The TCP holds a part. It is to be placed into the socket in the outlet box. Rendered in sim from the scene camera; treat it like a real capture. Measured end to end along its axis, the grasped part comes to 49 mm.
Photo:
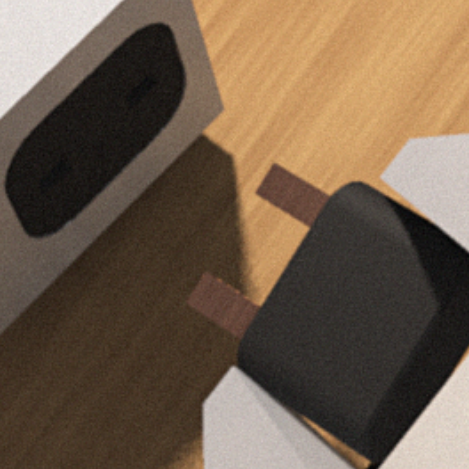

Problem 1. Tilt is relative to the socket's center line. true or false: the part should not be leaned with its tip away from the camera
true
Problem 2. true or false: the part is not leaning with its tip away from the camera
false
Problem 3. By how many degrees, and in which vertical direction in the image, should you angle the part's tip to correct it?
4° up
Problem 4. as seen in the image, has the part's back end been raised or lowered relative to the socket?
it's been raised.
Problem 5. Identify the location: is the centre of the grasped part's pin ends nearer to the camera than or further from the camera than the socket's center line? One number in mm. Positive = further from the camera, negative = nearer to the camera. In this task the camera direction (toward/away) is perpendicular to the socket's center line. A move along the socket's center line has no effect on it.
-0.9
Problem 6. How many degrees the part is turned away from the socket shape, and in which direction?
19° counterclockwise
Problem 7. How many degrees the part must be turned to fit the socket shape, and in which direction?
19° clockwise
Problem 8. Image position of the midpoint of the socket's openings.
(98, 132)
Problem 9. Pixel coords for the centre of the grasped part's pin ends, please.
(234, 235)
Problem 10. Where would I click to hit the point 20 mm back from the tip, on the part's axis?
(313, 285)
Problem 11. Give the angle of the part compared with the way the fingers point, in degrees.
22
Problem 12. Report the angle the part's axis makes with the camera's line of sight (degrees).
51
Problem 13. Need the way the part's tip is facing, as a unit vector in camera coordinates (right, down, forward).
[-0.72, -0.45, 0.52]
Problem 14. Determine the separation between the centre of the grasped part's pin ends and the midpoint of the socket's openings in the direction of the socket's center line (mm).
32.8
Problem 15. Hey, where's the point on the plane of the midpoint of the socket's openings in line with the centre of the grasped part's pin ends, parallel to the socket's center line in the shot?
(97, 129)
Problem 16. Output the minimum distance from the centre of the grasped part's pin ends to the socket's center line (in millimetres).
1.0
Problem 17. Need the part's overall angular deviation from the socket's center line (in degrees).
16
